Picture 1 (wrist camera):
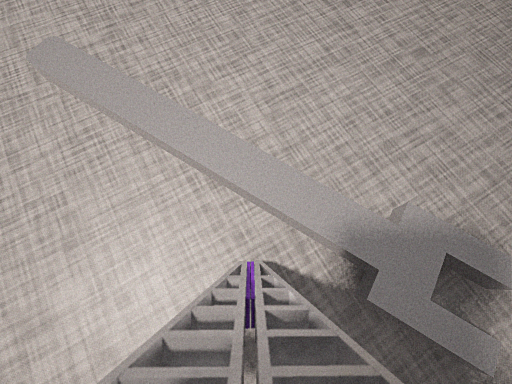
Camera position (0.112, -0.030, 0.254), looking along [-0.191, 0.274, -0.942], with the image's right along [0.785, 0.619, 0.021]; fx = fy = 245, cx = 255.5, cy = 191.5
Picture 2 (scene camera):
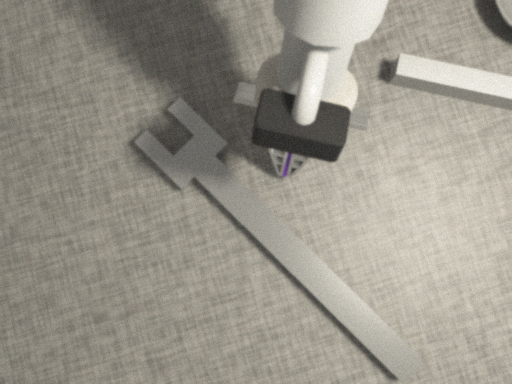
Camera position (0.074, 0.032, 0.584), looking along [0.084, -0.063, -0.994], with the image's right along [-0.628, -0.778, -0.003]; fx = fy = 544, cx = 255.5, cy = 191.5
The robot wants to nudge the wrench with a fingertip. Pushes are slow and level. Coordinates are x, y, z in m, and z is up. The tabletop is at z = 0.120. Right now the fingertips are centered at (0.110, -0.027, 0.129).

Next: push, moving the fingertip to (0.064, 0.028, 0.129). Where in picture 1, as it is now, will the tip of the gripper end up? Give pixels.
(247, 141)

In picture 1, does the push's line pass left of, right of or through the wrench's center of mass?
Through it

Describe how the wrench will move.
It slides along with almost no turn.

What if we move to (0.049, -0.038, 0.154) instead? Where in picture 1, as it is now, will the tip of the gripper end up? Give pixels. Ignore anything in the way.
(121, 198)
